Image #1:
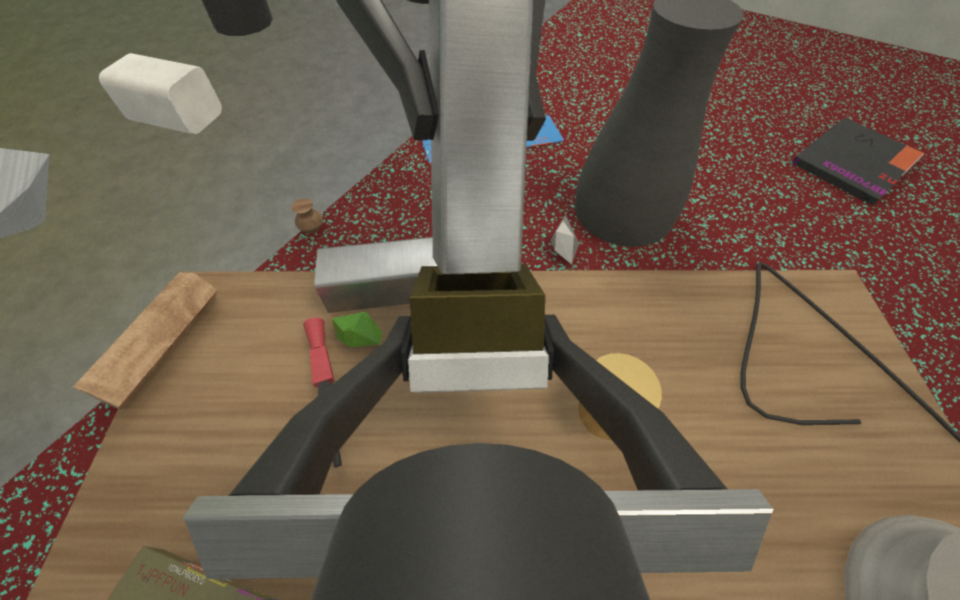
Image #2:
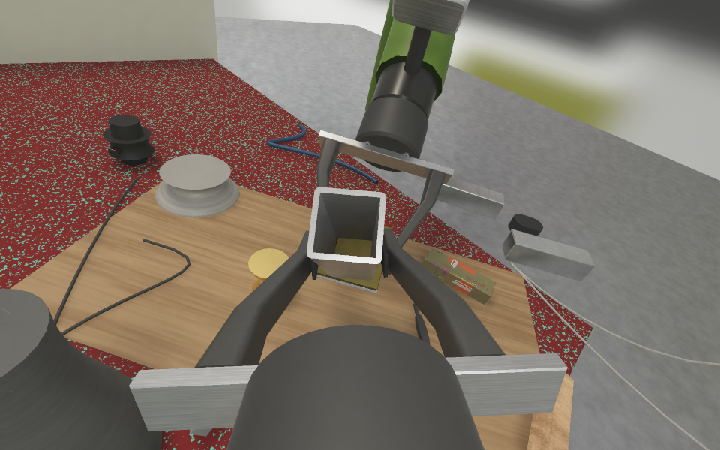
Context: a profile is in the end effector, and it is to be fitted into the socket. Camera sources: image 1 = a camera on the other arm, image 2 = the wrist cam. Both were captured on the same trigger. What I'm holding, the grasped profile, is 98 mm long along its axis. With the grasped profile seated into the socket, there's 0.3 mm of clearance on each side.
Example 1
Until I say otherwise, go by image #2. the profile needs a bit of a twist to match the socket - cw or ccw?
cw

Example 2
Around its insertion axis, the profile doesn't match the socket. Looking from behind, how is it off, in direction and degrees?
Counter-clockwise by 10°

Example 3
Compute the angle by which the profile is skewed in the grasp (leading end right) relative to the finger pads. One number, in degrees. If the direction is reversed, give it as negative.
2

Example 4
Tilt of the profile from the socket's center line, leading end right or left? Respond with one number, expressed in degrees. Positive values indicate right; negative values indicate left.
2

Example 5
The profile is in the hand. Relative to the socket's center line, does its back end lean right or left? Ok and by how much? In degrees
2° left

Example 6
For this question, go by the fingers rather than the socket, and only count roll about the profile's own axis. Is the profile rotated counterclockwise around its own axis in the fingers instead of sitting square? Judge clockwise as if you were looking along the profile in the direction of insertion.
no

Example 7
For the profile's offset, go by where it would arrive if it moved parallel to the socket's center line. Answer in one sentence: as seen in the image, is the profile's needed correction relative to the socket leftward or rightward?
Its needed correction is rightward.

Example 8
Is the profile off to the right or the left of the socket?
It's off to the left.

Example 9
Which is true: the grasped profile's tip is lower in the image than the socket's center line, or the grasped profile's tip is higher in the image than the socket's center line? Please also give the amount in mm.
6 mm lower

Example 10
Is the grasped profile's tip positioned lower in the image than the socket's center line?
yes

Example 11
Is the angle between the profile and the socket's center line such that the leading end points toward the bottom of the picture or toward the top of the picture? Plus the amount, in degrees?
0°
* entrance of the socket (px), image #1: (475, 278)
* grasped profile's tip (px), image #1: (474, 263)
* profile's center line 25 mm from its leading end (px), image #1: (475, 198)
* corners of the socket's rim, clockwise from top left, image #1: (437, 269), (510, 268), (520, 288), (433, 290)
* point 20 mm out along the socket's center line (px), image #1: (474, 226)
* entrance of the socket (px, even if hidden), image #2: (354, 249)
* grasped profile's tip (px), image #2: (352, 256)
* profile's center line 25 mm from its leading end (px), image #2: (351, 251)
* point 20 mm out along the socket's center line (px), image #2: (354, 245)
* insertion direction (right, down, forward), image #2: [-0.02, 0.22, 0.97]
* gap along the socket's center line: 4 mm
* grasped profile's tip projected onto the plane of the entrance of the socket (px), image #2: (352, 257)
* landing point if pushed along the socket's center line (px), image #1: (474, 274)
